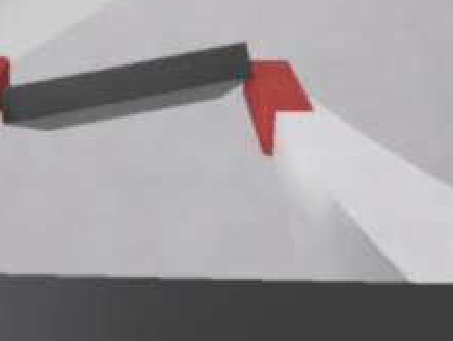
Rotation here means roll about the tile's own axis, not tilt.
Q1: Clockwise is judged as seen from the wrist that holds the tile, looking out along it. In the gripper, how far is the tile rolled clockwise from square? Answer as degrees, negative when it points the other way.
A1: -12
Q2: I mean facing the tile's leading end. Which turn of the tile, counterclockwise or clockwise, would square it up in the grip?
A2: Counterclockwise
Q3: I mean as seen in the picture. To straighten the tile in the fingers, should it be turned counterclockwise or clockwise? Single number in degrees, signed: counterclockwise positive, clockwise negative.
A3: -12
